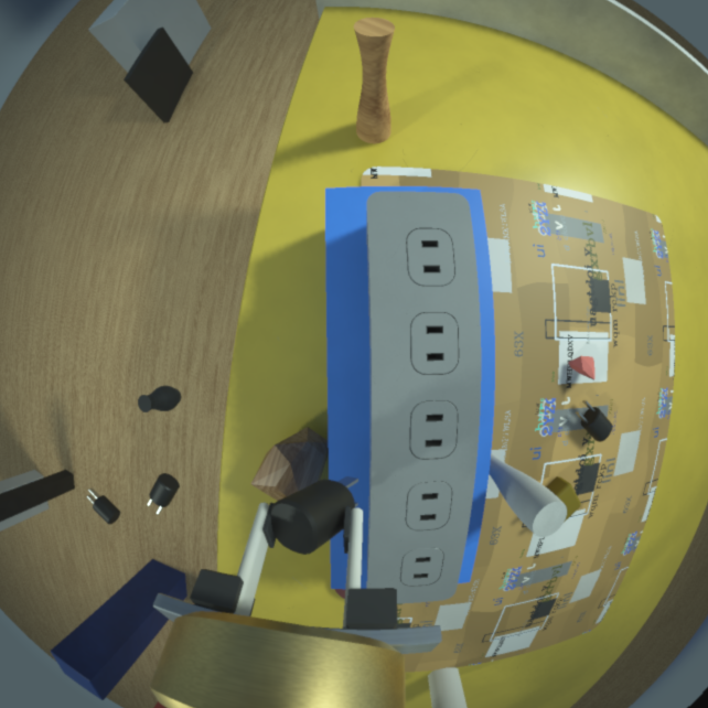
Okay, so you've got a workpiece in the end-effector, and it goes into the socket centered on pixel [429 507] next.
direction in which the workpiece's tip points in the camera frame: [0.54, 0.07, 0.84]
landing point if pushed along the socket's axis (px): x=353, y=484
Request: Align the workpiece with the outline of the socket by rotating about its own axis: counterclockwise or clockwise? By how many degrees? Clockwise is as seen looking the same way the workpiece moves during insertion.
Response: 0 degrees
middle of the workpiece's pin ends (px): x=352, y=490
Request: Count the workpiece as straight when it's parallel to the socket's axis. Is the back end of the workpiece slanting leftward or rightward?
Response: It slants leftward.
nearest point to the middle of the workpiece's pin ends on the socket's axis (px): x=431, y=514
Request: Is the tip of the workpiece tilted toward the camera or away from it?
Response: away
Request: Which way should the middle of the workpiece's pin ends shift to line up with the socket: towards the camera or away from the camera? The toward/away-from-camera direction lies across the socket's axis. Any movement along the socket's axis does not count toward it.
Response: away
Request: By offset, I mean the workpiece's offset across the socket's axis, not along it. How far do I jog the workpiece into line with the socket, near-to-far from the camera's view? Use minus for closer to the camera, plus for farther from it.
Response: +21.7 mm
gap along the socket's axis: 7.7 mm
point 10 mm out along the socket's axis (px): x=432, y=516
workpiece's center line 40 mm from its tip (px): x=300, y=523
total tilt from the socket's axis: 27 degrees
